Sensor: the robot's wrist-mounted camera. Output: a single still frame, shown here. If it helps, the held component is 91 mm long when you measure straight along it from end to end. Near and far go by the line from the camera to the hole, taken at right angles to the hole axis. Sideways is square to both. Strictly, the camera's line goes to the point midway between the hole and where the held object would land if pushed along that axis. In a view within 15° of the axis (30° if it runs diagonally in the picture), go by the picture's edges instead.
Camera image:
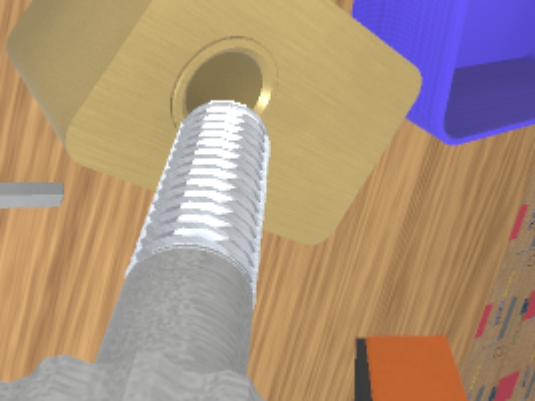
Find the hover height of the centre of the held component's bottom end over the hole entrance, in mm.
16 mm
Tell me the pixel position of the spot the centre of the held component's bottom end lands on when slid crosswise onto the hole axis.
[264, 124]
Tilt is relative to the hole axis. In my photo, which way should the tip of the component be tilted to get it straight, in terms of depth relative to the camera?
Toward the camera
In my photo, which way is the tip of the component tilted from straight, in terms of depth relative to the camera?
Away from the camera
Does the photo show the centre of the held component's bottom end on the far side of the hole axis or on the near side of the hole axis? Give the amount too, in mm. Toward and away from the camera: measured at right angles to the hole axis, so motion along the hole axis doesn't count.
near side, 6 mm
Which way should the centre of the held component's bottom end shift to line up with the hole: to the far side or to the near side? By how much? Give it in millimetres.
far side, 6 mm
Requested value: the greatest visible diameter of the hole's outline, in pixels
88 px
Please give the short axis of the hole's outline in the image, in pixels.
67 px
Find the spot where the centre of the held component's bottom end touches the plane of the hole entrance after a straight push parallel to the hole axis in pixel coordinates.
[191, 107]
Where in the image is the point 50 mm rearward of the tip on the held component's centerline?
[183, 320]
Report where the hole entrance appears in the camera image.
[229, 94]
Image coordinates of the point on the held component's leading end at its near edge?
[199, 107]
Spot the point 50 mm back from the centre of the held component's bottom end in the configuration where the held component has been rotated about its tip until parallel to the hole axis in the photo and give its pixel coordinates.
[376, 286]
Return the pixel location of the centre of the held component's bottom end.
[224, 139]
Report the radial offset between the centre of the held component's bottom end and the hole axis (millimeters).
10 mm
